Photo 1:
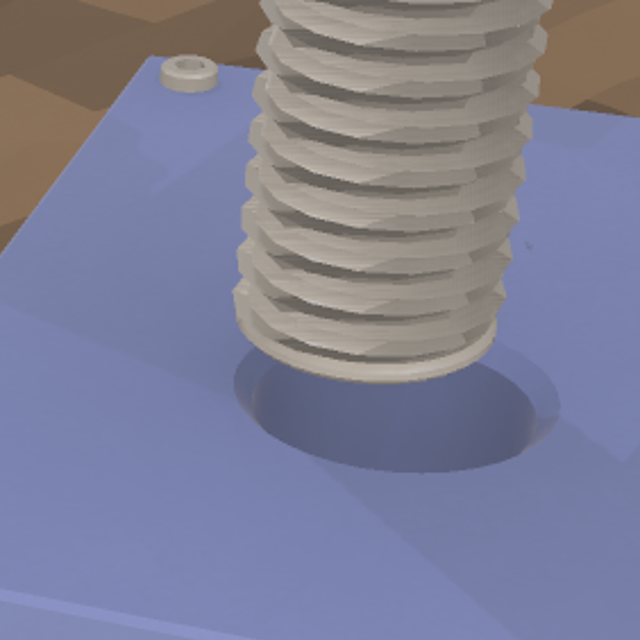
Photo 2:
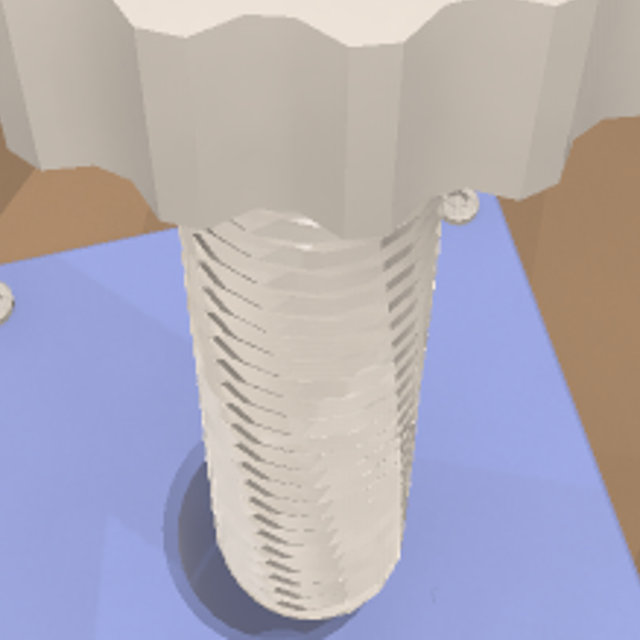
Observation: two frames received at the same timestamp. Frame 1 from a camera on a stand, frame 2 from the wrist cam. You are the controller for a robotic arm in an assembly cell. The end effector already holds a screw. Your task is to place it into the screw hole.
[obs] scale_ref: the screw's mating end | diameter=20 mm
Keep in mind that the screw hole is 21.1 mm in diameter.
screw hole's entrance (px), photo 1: (395, 391)
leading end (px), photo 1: (363, 325)
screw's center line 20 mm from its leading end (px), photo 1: (396, 73)
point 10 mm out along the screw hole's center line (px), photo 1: (410, 270)
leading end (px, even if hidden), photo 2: (310, 517)
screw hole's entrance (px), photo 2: (276, 521)
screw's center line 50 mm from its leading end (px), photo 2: (310, 276)
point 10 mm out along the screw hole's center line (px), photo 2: (275, 483)
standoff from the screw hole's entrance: 4 mm
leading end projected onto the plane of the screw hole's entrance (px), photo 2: (309, 532)
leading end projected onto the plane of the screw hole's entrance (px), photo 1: (358, 373)
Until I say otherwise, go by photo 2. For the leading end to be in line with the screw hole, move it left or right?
left
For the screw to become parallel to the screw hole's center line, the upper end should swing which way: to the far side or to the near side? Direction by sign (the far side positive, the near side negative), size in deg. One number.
0
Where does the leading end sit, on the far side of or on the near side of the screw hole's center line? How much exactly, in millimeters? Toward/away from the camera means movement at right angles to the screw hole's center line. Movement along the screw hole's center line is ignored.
near side, 1 mm
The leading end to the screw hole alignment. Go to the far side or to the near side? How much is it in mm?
far side, 1 mm
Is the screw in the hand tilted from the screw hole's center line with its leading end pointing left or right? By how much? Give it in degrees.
0°
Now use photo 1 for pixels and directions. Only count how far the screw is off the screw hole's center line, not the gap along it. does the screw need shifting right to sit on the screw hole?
yes
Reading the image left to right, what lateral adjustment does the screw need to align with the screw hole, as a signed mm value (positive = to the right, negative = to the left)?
+3 mm
